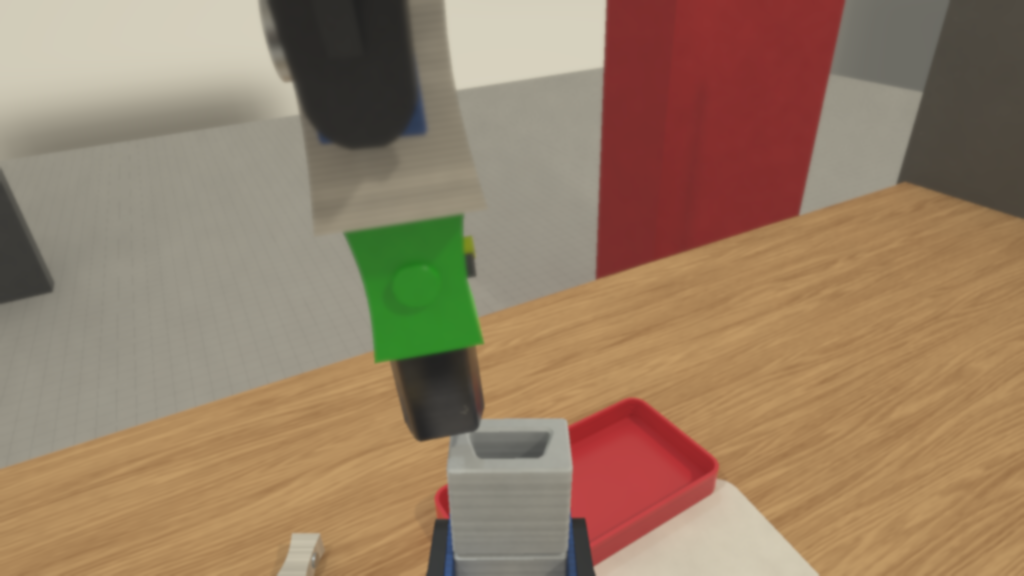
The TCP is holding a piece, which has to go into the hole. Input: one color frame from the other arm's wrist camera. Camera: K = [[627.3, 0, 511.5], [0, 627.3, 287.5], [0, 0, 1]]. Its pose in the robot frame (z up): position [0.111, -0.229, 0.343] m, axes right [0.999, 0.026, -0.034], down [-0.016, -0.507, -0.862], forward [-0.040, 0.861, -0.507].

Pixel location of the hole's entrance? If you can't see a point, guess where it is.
(509, 442)
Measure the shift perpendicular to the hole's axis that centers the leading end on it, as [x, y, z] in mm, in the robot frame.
[8.9, 0.6, -0.3]
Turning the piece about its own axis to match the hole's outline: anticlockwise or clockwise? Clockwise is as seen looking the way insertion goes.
clockwise
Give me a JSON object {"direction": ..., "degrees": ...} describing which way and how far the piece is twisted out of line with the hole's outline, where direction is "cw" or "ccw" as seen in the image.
{"direction": "ccw", "degrees": 9}
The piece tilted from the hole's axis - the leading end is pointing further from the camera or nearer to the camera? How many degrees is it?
further, 1°
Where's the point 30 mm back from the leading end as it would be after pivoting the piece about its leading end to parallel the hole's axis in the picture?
(431, 233)
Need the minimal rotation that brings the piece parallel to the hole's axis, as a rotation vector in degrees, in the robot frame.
[-1, 5, 0]
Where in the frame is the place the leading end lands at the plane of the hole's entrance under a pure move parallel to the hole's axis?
(447, 444)
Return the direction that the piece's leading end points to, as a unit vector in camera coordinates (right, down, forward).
[0.09, 0.85, 0.52]
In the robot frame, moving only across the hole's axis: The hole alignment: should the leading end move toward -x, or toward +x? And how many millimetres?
+x, 9 mm
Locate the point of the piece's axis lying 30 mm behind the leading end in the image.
(409, 236)
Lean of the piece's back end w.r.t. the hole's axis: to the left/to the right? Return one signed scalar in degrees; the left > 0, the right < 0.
5
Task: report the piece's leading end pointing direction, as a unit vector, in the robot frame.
[0.06, 0.02, -1.00]
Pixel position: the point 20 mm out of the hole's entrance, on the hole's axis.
(508, 328)
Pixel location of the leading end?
(446, 424)
